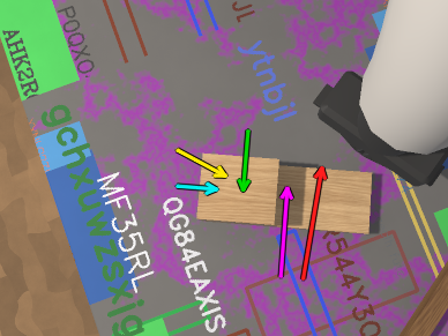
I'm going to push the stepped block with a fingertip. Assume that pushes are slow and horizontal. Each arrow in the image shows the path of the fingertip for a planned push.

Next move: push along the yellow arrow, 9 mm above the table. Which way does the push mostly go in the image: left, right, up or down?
right

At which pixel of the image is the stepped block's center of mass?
(264, 194)

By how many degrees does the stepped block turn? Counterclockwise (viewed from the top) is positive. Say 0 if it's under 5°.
0
